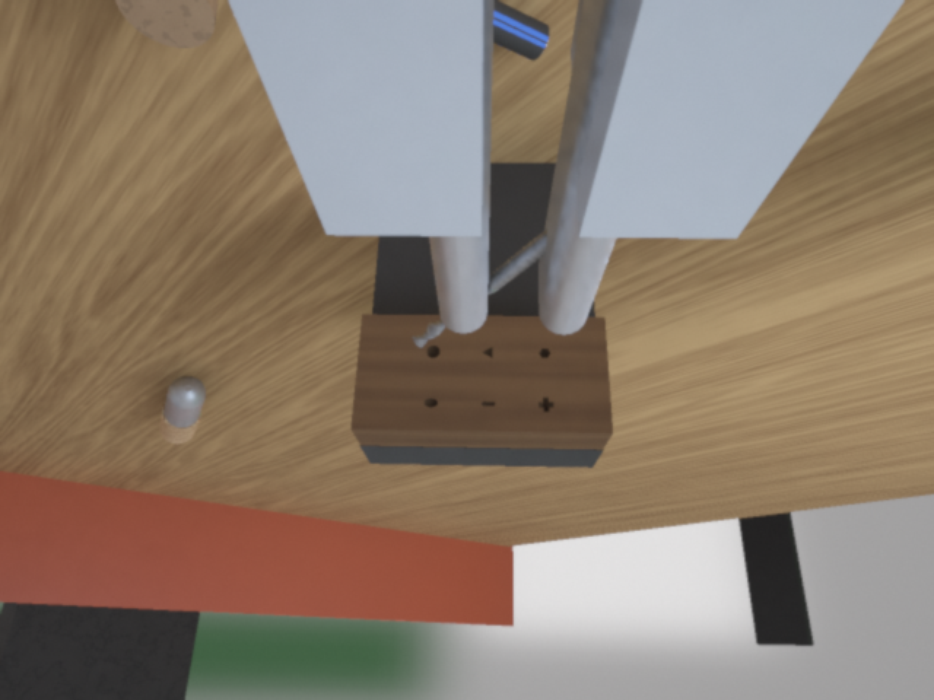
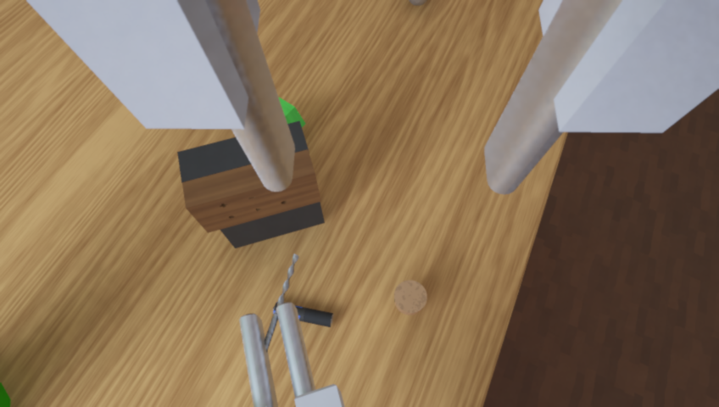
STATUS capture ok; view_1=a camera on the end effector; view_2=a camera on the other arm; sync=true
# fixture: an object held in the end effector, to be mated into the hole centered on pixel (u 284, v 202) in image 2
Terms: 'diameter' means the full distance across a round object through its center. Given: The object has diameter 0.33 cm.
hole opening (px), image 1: x=433, y=351
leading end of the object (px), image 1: x=417, y=341
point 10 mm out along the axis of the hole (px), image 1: x=431, y=337
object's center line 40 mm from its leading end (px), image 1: x=513, y=267
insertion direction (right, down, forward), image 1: [0.02, 0.41, 0.91]
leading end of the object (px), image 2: x=296, y=255
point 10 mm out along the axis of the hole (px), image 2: x=287, y=216
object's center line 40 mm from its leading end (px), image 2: x=272, y=326
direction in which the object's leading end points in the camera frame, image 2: [0.25, -0.87, 0.43]
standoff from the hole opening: 43 mm
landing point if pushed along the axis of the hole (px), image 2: x=279, y=190
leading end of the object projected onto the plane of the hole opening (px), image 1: x=430, y=403
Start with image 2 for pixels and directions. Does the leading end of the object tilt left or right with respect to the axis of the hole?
right
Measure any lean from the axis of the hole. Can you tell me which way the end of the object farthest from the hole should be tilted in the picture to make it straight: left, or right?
Right
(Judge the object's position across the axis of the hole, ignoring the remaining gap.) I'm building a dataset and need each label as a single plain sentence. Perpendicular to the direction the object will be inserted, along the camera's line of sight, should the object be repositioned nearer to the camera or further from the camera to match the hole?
It should be repositioned further from the camera.
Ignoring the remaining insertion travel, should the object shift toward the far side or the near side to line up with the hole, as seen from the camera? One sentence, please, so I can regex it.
It should shift toward the far side.
